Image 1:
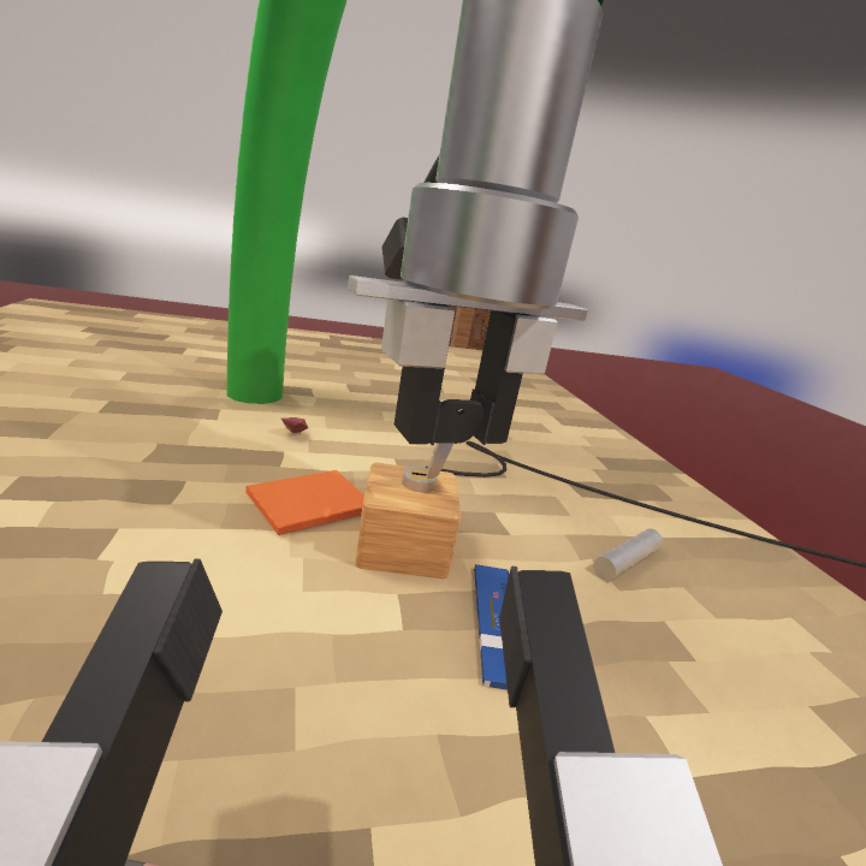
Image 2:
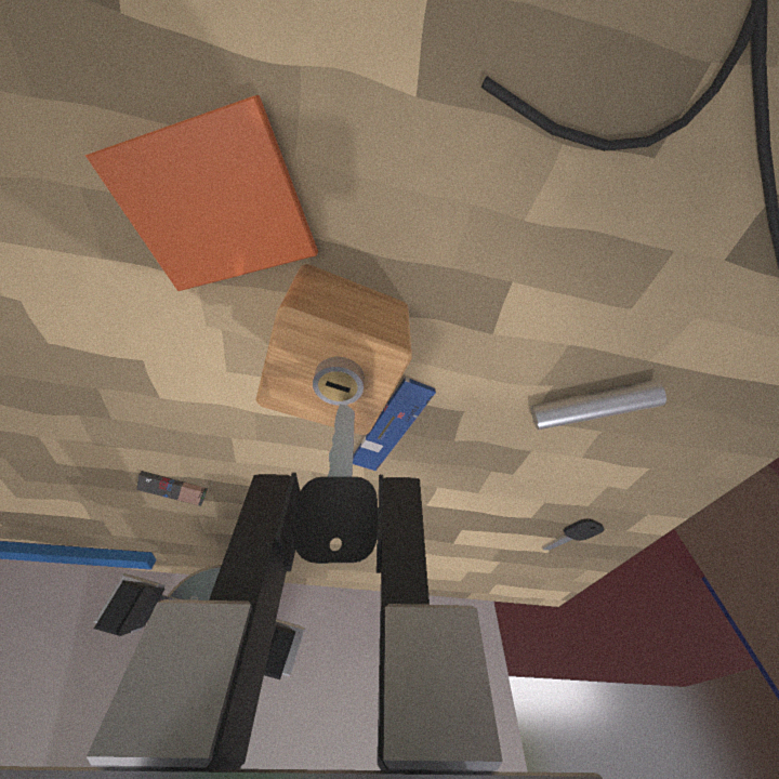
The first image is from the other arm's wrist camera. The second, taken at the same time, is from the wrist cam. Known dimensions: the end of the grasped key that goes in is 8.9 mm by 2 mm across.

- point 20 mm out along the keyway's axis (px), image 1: (426, 441)
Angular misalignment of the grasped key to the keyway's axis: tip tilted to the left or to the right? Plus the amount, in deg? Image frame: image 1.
10° left
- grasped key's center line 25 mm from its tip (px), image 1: (444, 445)
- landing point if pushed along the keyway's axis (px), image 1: (428, 480)
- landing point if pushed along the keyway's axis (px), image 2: (343, 401)
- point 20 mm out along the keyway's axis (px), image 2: (330, 425)
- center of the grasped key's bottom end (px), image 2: (343, 405)
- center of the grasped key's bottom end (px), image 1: (429, 477)
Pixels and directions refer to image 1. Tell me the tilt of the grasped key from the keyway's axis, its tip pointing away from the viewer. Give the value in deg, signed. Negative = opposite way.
18
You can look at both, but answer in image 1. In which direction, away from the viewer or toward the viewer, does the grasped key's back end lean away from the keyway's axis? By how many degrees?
18° toward
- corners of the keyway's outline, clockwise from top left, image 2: (326, 380), (350, 388), (348, 392), (324, 385)
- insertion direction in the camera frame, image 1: [-0.16, 0.91, 0.37]
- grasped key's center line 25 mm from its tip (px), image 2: (339, 469)
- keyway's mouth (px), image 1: (420, 474)
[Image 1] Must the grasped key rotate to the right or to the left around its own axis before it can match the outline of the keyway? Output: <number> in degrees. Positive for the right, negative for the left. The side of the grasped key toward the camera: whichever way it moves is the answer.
-21
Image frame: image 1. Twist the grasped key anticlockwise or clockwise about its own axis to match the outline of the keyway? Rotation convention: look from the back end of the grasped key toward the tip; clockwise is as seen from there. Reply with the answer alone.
clockwise
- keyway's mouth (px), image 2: (337, 386)
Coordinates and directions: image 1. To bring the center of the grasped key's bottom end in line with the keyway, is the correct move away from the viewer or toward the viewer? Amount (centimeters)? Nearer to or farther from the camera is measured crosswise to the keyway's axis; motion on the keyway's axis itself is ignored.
0.61 cm away
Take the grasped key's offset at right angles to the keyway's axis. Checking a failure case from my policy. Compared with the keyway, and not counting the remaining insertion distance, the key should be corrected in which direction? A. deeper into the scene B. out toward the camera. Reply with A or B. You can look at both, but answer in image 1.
A
